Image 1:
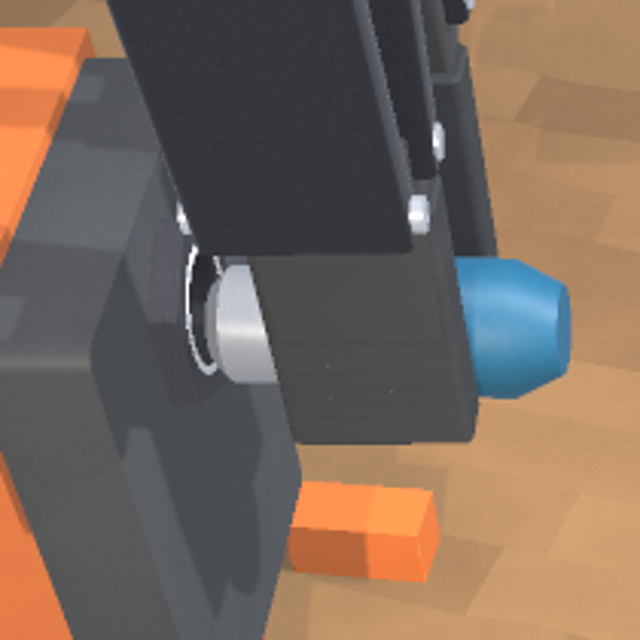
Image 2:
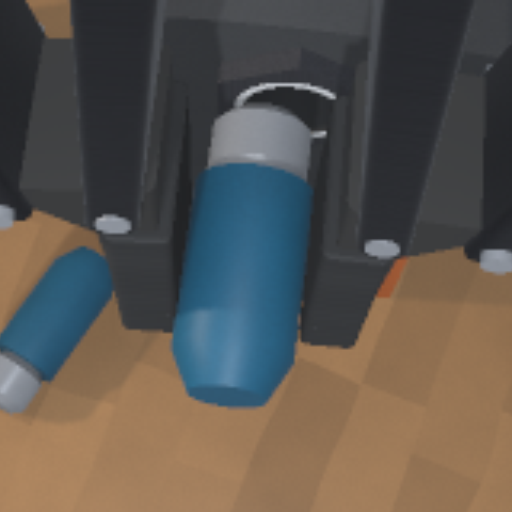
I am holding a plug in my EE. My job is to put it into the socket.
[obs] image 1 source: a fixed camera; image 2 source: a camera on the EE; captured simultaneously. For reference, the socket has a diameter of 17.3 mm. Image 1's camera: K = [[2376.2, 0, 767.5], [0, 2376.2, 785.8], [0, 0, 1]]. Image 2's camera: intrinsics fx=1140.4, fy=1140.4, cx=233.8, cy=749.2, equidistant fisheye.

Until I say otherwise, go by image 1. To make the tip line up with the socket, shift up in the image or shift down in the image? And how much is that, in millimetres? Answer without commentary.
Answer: up, 2.5 mm

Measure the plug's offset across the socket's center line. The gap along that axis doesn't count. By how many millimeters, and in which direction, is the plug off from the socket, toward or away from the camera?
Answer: 4.0 mm toward the camera

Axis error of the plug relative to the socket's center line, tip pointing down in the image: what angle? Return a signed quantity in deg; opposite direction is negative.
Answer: -0.8
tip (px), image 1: (217, 323)
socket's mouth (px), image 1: (206, 306)
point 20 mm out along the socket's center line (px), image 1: (339, 306)
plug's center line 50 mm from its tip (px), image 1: (554, 329)
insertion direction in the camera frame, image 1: [-1.00, -0.01, 0.06]
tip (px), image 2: (264, 120)
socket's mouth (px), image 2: (292, 111)
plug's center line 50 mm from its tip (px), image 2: (228, 388)
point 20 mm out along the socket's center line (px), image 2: (282, 211)
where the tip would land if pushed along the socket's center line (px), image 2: (265, 106)
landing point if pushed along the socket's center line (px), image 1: (199, 323)

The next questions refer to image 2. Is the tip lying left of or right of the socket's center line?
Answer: left

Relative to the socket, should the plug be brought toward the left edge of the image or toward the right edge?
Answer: It should be brought toward the right edge.
